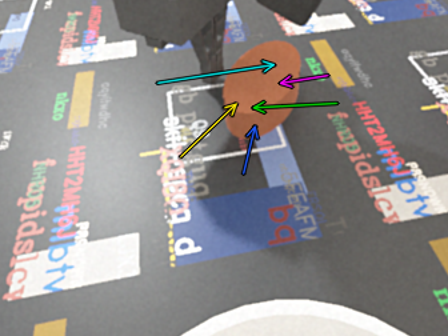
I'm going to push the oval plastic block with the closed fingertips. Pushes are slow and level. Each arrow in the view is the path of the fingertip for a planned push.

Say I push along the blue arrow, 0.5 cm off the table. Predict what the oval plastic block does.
It slides along with almost no turn.
